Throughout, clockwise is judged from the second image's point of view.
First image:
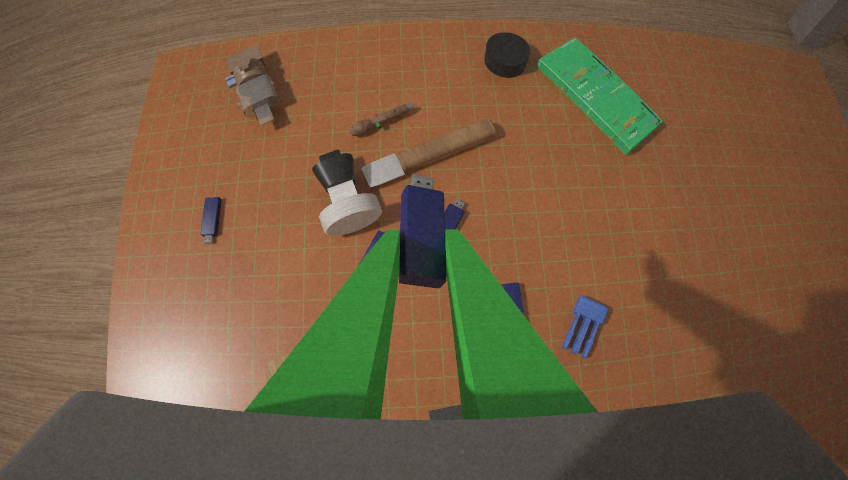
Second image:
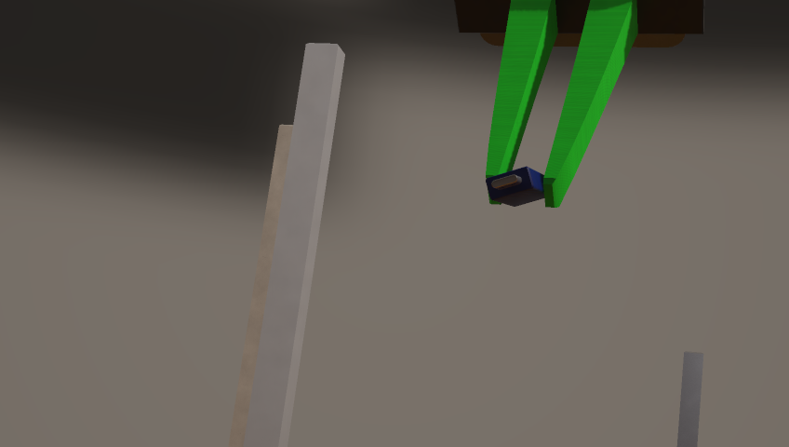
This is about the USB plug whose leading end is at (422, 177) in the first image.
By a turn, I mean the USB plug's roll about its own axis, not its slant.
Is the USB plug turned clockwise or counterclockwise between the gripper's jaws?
Counterclockwise
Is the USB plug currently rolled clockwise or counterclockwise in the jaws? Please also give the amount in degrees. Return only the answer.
19° counterclockwise
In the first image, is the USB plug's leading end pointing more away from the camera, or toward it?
Away
